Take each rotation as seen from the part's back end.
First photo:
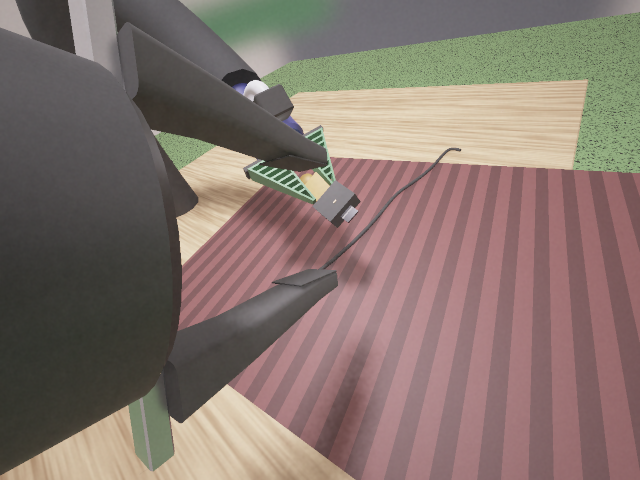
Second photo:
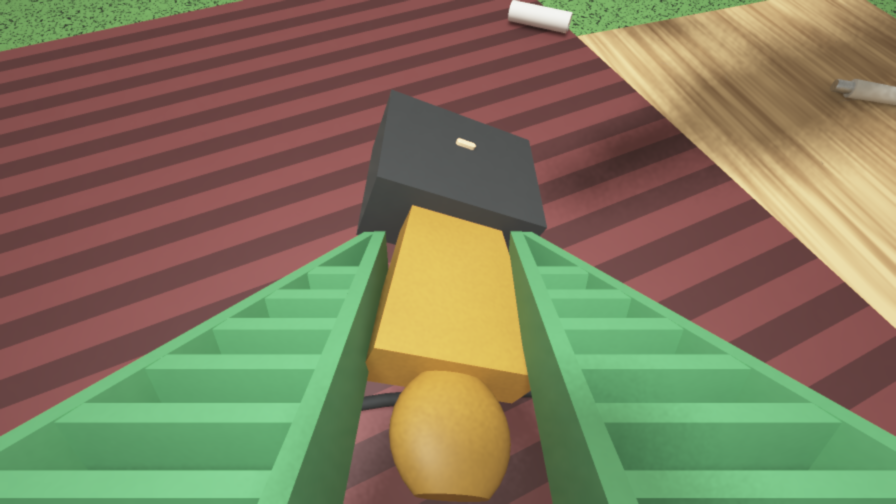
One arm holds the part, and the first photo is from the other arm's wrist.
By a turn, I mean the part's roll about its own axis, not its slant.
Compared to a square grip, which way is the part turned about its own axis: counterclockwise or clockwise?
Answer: clockwise
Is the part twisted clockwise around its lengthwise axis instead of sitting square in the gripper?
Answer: yes
